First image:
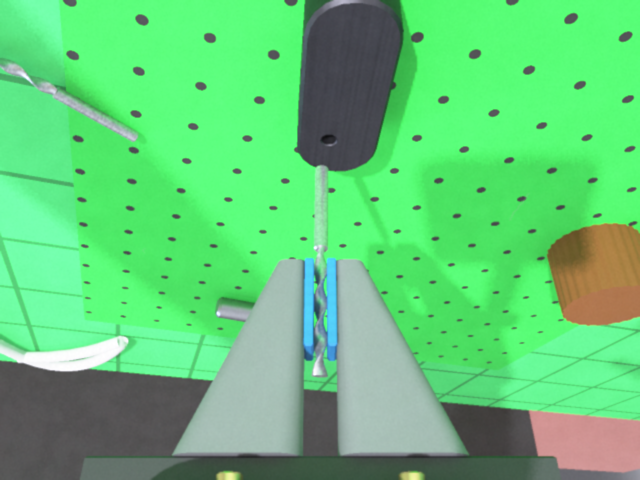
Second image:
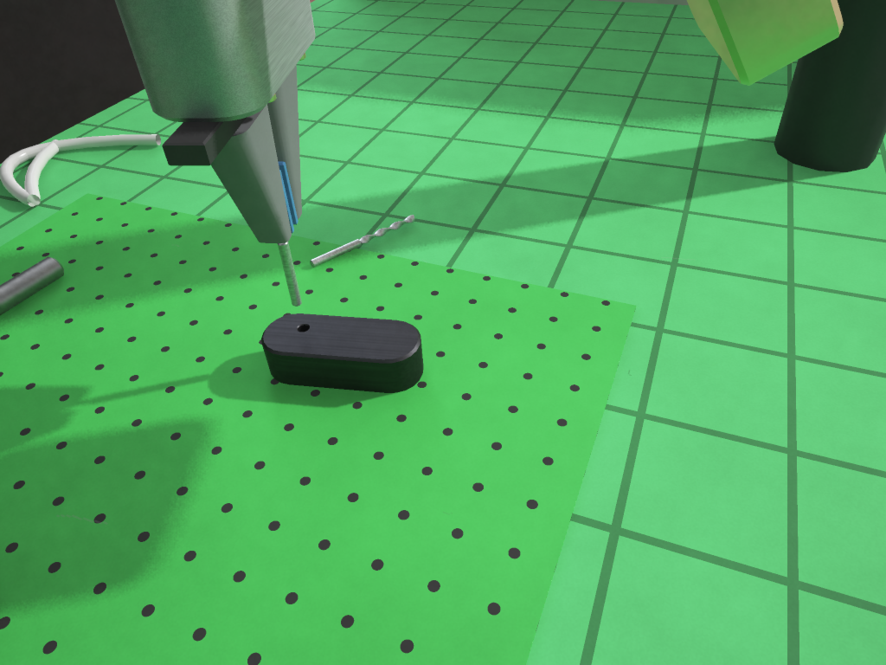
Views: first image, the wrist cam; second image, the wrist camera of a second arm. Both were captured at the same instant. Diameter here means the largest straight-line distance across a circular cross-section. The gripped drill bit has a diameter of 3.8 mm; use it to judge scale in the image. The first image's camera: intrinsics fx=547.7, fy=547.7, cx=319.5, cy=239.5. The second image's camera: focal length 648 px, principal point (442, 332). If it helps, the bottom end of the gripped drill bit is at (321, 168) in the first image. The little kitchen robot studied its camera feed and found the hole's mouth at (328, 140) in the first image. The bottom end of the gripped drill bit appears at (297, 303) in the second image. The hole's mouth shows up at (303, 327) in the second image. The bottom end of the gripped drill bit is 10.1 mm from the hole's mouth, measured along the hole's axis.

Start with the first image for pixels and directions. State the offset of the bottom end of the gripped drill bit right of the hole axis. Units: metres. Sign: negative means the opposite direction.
-0.0021

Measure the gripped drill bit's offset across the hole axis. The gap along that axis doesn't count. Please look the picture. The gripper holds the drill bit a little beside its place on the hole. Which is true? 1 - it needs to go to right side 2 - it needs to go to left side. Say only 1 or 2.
1

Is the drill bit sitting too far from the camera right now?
Yes

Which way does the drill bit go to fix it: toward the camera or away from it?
Toward the camera, 1.0 mm.
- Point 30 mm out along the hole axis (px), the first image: (329, 223)
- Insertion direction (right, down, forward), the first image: [0.00, -0.84, 0.54]
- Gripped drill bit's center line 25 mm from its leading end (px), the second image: (284, 248)
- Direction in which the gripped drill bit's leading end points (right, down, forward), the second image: [0.04, 0.76, 0.64]
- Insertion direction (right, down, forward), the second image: [0.04, 0.76, 0.65]
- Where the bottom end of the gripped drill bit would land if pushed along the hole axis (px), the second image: (302, 324)
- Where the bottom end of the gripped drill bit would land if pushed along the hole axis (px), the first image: (321, 142)
